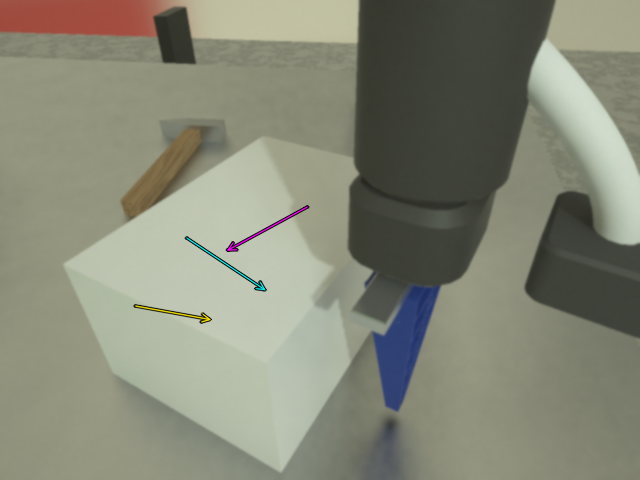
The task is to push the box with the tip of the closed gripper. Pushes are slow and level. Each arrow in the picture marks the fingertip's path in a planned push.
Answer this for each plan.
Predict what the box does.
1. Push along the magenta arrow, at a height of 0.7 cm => It slides, and turns counterclockwise by about 30° (seen from above).
